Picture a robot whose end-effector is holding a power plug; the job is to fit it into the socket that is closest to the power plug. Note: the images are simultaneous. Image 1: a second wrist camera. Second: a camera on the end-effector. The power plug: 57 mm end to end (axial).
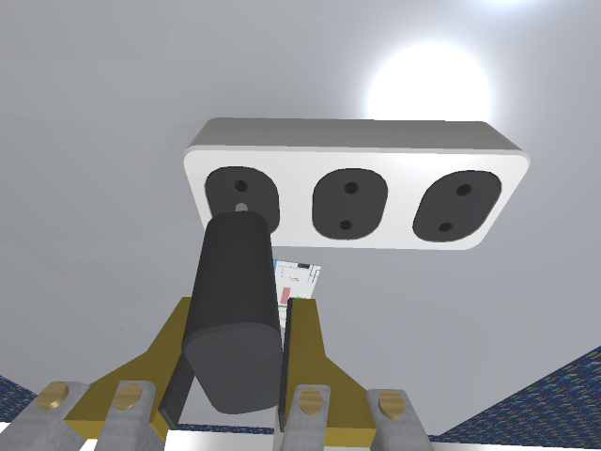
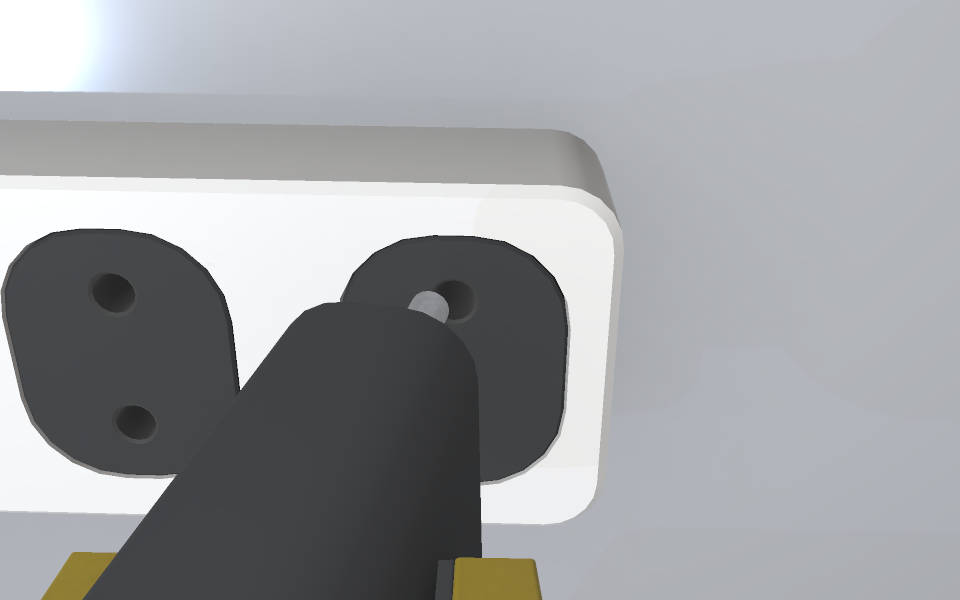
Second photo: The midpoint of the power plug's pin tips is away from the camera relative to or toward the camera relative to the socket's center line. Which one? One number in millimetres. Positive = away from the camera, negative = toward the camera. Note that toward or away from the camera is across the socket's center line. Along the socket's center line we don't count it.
-4
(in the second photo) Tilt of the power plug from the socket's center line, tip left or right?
Right
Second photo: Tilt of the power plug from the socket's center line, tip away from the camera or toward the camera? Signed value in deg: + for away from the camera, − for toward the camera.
-6
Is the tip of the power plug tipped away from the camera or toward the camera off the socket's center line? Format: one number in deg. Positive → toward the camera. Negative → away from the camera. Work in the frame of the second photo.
+6
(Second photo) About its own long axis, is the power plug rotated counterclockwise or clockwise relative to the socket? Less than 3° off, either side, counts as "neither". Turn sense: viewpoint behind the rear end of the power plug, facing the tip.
neither
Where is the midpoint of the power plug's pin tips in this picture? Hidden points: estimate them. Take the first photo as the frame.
(245, 227)
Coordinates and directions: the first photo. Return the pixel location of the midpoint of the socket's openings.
(243, 206)
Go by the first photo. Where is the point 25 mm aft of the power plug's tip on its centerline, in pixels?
(244, 274)
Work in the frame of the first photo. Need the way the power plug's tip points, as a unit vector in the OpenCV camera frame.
[-0.15, -0.60, 0.79]
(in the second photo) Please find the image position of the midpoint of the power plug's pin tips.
(434, 375)
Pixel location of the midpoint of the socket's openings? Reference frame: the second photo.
(453, 369)
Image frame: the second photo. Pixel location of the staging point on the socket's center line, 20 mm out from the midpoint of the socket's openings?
(443, 458)
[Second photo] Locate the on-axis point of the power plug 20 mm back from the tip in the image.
(384, 486)
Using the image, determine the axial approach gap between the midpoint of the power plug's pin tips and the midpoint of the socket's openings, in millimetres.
9
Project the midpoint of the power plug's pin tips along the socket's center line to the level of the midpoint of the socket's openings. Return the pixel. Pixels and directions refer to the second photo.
(439, 341)
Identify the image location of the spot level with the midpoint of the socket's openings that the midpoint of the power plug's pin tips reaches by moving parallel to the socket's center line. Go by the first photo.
(249, 213)
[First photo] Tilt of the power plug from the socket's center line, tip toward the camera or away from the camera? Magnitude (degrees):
8° away
